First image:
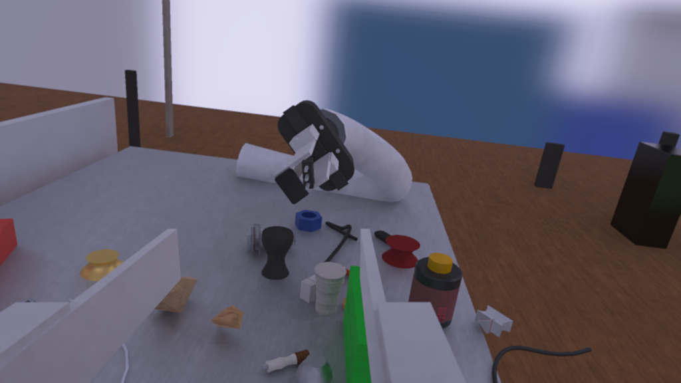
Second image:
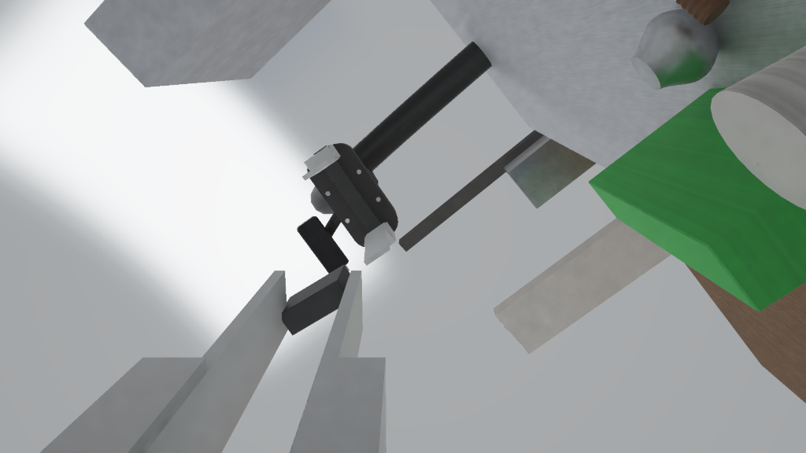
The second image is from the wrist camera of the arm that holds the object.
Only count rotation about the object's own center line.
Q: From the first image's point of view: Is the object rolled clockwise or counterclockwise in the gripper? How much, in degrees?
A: clockwise, 31.9 deg

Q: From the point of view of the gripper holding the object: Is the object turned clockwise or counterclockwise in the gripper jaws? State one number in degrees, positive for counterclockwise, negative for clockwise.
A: +31.9

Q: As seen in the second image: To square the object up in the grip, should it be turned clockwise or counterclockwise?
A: clockwise
